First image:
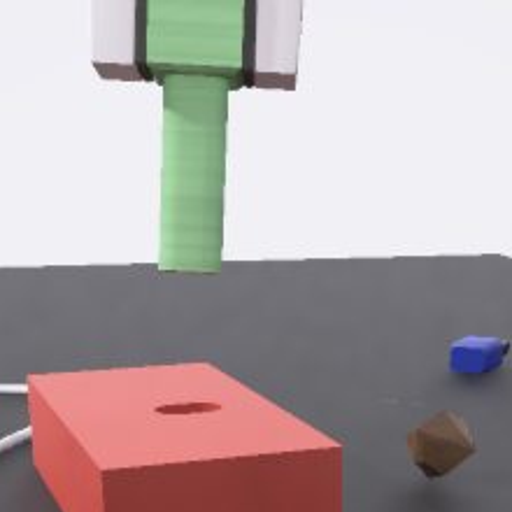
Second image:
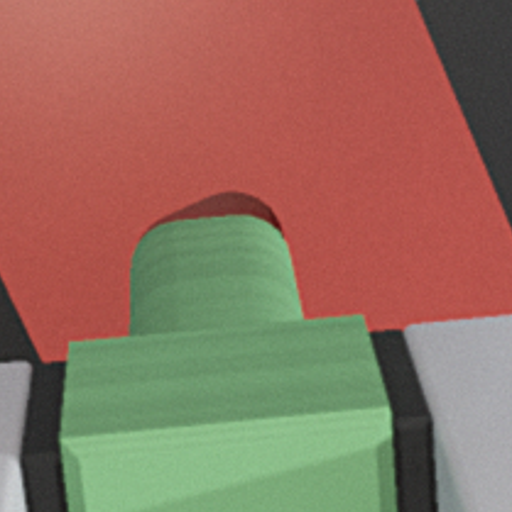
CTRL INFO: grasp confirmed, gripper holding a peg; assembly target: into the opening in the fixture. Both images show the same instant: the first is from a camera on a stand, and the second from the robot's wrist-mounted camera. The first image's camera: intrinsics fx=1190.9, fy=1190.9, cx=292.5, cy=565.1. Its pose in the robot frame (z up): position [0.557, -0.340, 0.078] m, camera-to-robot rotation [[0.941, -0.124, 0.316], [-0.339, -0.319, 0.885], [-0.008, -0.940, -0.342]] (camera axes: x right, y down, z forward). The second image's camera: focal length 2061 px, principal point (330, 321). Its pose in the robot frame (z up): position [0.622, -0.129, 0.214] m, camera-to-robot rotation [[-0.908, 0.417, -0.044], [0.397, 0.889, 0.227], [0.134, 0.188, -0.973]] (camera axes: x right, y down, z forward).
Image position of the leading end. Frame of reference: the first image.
(190, 272)

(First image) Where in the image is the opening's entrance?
(188, 408)

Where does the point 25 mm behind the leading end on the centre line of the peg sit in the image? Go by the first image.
(194, 143)

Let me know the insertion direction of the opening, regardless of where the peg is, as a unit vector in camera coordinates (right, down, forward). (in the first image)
[0.01, 0.94, 0.34]

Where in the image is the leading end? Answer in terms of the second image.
(210, 267)

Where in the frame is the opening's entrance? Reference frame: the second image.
(209, 254)

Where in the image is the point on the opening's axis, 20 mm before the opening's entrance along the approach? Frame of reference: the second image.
(227, 291)

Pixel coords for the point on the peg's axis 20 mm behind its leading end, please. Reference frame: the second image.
(219, 357)

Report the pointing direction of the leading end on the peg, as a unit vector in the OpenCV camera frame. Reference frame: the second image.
[-0.09, -0.35, 0.93]

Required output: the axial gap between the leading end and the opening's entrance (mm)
29.0

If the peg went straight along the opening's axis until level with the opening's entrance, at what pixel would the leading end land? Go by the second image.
(186, 217)

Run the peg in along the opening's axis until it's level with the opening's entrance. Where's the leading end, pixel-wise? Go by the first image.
(195, 412)

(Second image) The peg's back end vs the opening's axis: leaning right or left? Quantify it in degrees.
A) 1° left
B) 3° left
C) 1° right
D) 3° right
B

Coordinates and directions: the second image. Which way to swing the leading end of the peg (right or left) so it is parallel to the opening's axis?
Left

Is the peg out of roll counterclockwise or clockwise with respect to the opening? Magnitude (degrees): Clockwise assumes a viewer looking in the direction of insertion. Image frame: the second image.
19° clockwise

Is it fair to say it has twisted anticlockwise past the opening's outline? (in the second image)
No

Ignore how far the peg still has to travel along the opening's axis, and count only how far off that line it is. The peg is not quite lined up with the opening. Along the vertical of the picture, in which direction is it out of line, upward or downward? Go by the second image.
Upward

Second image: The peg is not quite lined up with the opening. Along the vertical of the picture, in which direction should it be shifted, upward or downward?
Downward

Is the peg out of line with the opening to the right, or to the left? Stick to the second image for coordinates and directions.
left

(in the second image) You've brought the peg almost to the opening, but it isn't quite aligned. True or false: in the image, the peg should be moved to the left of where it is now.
False

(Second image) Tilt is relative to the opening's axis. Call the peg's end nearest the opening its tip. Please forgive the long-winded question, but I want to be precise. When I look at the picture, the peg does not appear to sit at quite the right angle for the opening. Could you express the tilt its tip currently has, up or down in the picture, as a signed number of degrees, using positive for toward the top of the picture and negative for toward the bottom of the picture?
+9°

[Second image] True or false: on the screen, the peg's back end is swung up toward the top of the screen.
False

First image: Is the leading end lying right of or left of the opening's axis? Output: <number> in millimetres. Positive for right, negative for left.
+1.5

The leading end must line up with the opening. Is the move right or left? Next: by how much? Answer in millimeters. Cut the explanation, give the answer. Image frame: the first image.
1.5 mm left
